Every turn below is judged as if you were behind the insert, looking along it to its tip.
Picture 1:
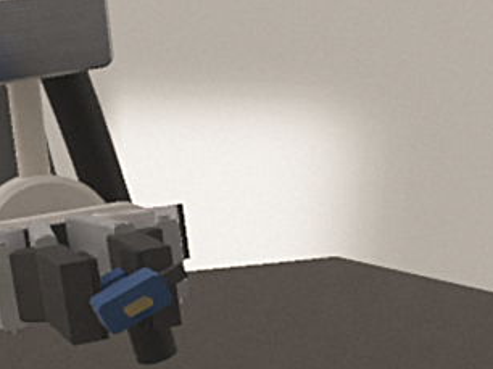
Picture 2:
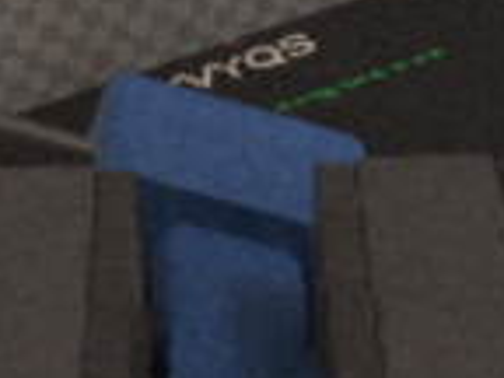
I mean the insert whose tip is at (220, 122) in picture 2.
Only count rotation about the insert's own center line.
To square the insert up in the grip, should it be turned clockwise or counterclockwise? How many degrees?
20 degrees counterclockwise

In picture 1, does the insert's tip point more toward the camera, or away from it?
Toward

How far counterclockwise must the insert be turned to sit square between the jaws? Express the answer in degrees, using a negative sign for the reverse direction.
20
